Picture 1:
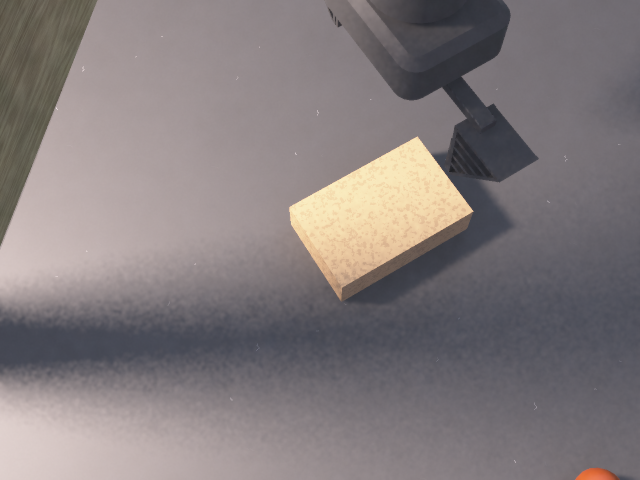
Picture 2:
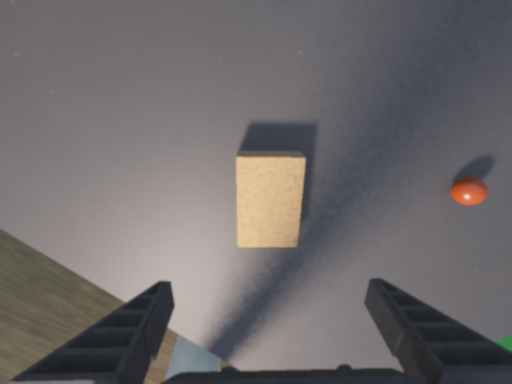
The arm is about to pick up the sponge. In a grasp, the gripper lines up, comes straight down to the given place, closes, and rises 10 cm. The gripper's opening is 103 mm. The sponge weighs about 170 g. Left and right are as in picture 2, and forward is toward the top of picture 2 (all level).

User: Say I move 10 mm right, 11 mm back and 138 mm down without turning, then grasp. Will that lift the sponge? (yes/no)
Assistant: yes

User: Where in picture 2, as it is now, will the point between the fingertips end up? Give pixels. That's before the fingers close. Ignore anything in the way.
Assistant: (270, 202)

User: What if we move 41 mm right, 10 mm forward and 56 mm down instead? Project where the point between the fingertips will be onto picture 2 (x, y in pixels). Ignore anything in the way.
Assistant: (320, 222)

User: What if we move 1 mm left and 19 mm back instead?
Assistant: (268, 317)
